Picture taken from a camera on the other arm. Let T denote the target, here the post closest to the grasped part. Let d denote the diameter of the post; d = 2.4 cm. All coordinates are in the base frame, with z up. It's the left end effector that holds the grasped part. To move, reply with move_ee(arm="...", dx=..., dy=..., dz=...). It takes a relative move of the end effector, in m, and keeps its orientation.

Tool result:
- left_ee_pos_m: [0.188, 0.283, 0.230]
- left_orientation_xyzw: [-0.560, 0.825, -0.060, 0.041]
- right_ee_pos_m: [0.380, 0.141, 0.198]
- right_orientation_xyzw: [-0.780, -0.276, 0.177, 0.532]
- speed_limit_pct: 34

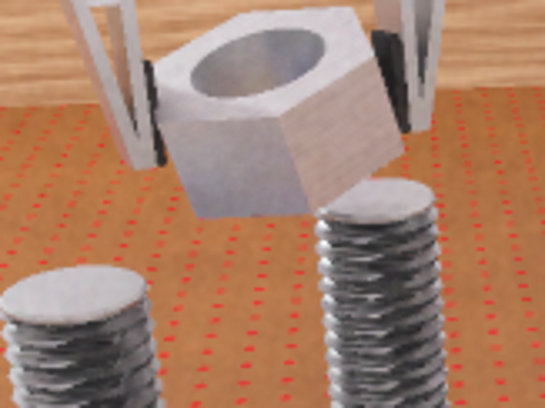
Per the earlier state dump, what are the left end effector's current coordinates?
[0.188, 0.283, 0.230]

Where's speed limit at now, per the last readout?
34%

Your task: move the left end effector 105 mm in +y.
move_ee(arm="left", dx=0.000, dy=0.105, dz=0.000)
